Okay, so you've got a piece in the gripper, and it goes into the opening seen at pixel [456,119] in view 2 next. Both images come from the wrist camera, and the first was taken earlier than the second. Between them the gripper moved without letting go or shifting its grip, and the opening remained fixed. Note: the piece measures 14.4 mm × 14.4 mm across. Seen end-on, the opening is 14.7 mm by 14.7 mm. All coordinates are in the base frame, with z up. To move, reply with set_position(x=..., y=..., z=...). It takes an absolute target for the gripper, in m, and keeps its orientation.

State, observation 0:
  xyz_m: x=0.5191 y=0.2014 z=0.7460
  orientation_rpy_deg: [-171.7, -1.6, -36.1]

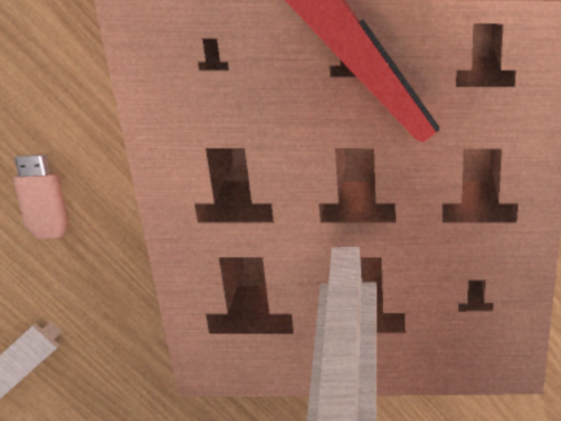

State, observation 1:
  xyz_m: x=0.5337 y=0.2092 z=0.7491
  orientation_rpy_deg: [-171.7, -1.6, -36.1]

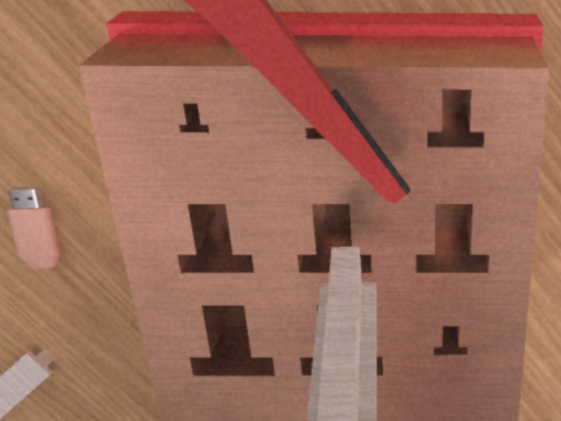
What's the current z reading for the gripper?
0.7491 m
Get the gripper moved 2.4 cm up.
set_position(x=0.5337, y=0.2092, z=0.7731)
